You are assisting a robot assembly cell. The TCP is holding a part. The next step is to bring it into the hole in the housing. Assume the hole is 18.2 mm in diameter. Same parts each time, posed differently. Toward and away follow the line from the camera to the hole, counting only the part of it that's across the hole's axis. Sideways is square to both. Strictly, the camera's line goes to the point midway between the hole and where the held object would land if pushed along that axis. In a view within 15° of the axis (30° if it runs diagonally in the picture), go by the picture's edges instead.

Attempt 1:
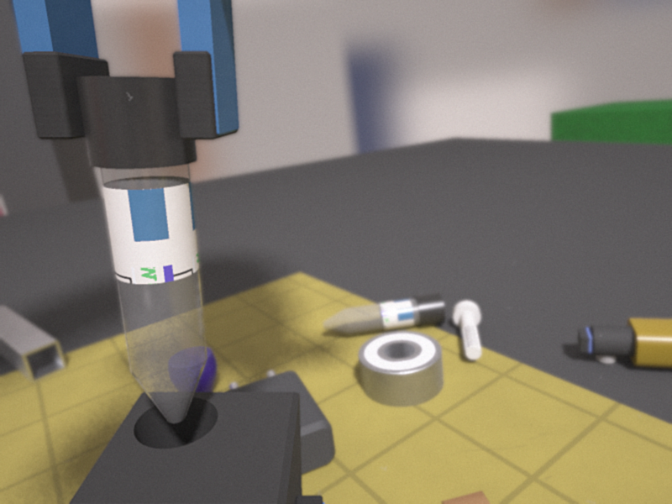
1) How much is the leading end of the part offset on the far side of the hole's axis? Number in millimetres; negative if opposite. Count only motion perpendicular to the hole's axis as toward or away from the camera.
0.0
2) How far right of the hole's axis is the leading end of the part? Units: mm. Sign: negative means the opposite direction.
0.0
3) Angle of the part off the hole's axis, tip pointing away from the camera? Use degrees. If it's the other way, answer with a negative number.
0
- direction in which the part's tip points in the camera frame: [0.00, 0.95, 0.31]

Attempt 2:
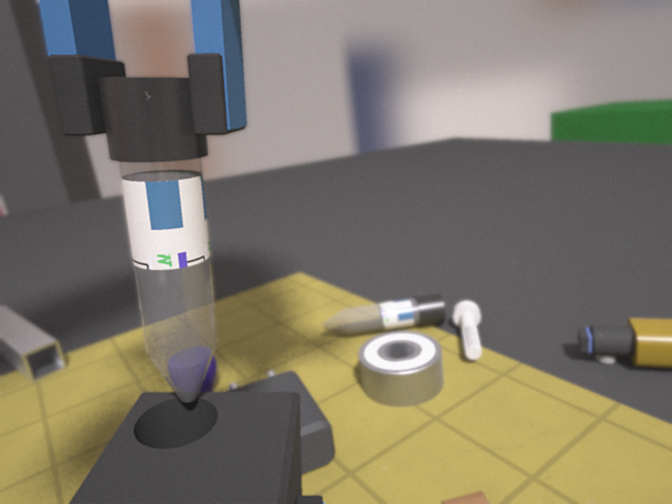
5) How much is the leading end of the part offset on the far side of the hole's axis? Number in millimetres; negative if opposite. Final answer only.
+6.7
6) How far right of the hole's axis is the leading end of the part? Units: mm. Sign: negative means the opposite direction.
+3.2
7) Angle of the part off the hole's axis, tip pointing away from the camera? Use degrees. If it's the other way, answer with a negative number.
0
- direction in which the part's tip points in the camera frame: [0.01, 0.95, 0.31]

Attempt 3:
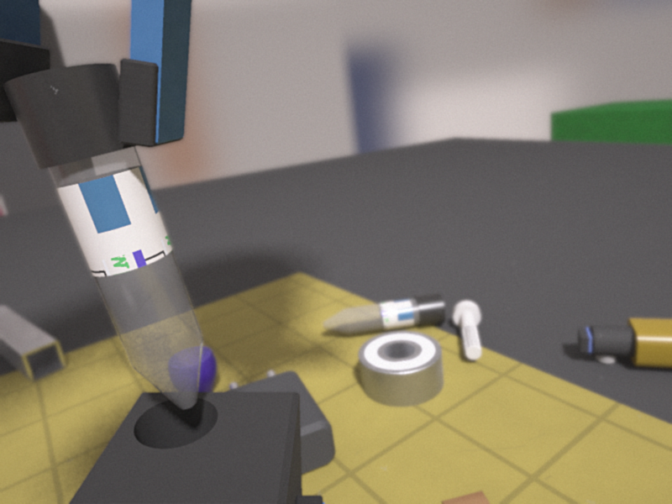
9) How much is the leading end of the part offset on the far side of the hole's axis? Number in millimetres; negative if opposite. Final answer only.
+0.9
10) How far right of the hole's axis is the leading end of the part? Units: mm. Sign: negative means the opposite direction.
+2.9
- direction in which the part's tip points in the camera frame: [0.22, 0.93, 0.31]

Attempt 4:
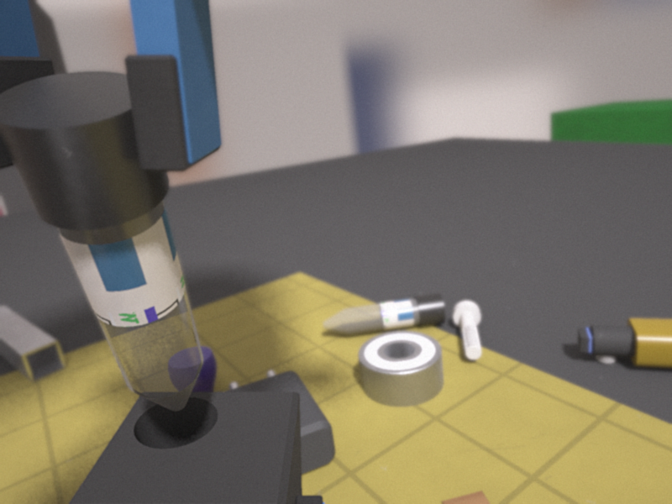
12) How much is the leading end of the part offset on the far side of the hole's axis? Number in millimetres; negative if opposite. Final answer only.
+2.1
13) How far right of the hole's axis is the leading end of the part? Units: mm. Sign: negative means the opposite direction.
+0.6
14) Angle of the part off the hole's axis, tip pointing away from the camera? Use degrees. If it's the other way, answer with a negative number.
+21
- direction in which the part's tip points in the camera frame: [-0.02, 0.76, 0.64]

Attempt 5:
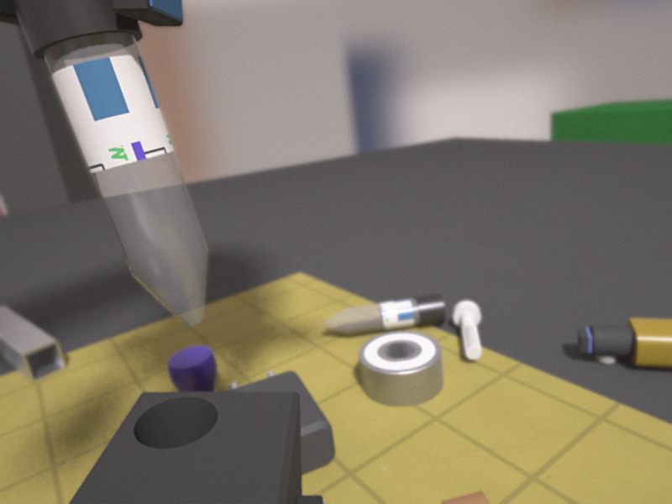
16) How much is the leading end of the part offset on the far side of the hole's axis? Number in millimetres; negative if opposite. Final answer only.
+0.8
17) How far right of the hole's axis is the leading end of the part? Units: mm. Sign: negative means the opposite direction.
+5.9
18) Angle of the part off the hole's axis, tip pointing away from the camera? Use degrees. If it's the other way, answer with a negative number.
-6
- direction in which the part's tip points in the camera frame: [0.25, 0.93, 0.28]

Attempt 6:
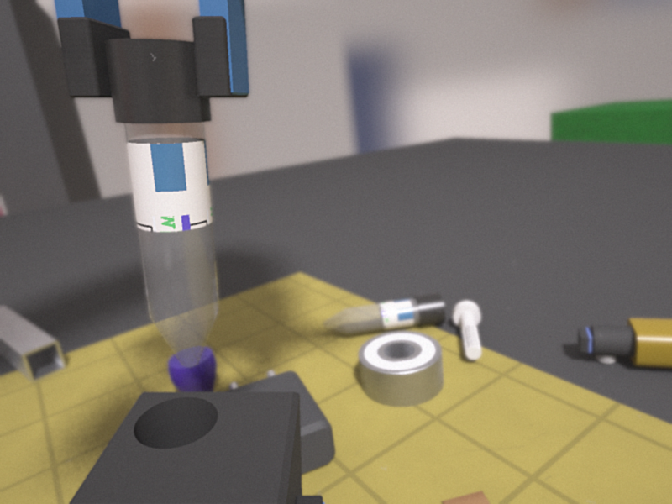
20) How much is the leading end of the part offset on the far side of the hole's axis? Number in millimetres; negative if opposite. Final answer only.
+11.0
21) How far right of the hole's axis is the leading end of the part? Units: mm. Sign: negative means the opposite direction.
+4.5
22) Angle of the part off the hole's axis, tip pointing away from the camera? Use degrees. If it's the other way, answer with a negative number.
0
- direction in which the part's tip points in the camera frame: [0.00, 0.95, 0.31]
